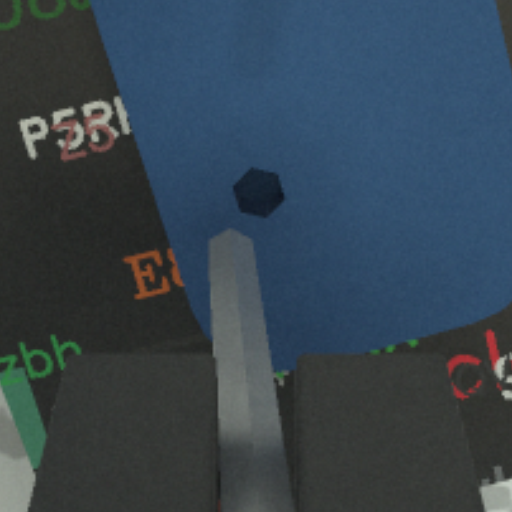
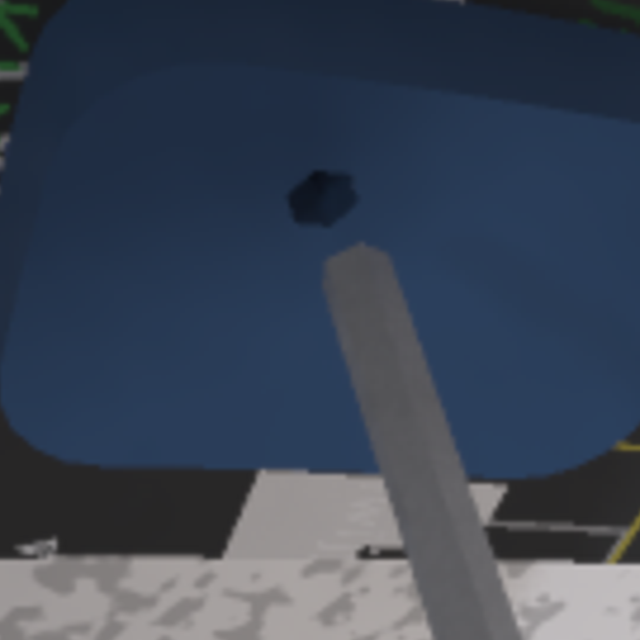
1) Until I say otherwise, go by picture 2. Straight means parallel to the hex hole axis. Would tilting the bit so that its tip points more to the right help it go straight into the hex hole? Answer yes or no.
no
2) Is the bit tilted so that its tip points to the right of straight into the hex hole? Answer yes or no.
yes
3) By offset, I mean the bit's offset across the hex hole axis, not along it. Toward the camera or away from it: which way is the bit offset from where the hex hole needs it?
Toward
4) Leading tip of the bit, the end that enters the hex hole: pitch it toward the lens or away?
Away
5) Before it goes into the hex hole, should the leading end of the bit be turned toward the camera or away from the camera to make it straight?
away
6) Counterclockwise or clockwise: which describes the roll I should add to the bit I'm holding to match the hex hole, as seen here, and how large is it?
Counterclockwise, 16.4°.
